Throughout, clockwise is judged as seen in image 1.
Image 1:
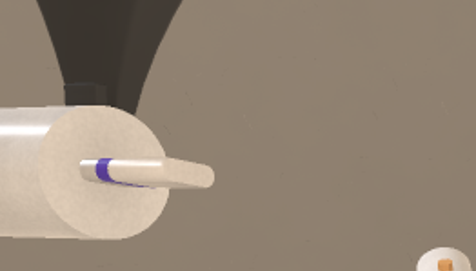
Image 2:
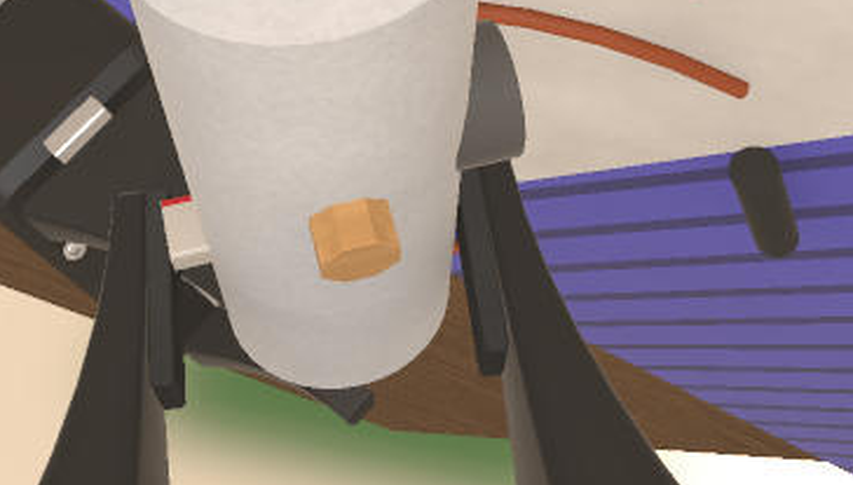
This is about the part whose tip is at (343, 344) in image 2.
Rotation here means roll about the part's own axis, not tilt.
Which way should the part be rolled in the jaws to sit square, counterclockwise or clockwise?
Counterclockwise
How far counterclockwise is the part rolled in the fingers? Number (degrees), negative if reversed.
-8
